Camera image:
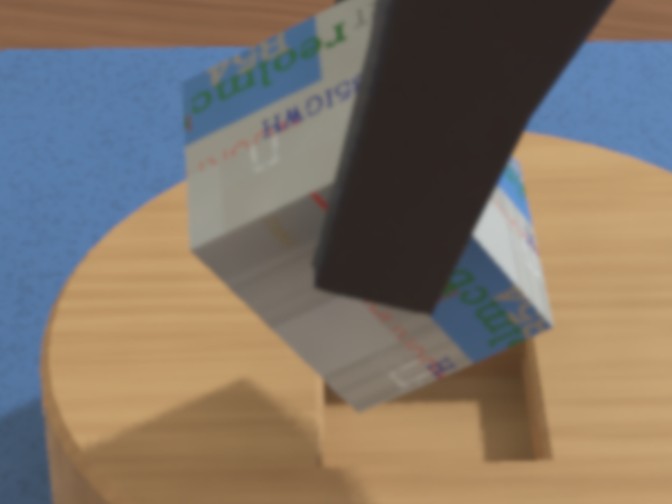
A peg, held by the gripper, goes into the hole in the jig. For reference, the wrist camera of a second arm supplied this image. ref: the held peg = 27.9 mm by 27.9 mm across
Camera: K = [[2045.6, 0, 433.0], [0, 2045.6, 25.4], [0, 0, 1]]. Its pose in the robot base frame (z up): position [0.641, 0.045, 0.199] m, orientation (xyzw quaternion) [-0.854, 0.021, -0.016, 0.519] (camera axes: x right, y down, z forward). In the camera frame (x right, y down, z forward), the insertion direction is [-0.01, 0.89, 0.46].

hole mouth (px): x=428, y=390
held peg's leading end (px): x=441, y=285
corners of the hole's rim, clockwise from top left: x=322, y=330, x=524, y=325, x=544, y=455, x=323, y=462
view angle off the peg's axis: 45°
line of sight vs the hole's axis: 52°
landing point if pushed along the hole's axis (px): x=440, y=389

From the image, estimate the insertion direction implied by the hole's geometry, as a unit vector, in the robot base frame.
[0.00, 0.00, -1.00]

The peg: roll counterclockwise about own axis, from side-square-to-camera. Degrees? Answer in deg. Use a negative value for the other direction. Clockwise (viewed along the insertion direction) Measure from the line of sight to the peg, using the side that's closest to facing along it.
-25

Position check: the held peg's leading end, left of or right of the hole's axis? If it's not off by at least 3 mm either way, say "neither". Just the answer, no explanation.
neither

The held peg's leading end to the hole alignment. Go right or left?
left

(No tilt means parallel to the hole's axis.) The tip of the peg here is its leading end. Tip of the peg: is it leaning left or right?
Right.

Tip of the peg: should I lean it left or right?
Left.

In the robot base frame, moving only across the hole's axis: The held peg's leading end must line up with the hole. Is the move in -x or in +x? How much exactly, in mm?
2 mm -x

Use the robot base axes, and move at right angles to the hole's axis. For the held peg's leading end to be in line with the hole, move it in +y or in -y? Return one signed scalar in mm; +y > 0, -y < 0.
0

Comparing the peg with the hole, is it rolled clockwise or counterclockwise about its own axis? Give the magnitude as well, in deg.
0°

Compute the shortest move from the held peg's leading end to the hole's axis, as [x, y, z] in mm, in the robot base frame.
[-1.5, -0.1, 0.0]

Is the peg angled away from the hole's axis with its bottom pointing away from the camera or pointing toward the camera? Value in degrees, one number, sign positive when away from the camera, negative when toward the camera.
+19

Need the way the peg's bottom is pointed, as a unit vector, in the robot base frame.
[0.50, 0.26, -0.83]
